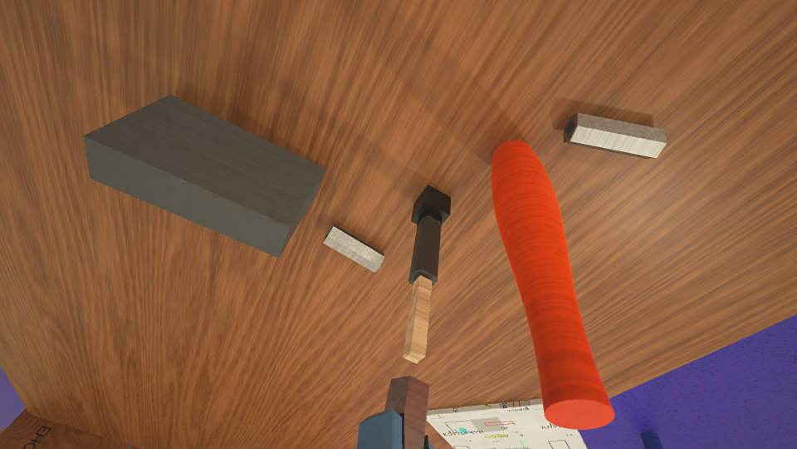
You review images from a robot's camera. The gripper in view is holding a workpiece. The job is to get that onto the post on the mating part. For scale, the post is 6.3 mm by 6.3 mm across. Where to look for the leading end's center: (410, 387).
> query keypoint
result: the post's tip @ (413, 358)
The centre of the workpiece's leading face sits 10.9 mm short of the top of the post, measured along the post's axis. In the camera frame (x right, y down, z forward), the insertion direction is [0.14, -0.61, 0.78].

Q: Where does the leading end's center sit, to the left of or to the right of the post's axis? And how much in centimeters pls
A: 0.0 cm
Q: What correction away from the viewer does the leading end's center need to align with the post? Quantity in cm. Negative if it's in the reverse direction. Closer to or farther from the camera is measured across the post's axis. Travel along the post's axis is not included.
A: 0.0
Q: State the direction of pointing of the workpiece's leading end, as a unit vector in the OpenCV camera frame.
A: [0.18, -0.56, 0.81]
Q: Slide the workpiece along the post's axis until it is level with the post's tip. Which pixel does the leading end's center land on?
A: (413, 358)
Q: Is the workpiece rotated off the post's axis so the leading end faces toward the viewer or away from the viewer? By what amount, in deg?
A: 3° away
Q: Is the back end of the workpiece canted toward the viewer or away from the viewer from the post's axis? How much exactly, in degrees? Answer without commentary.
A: 3° toward
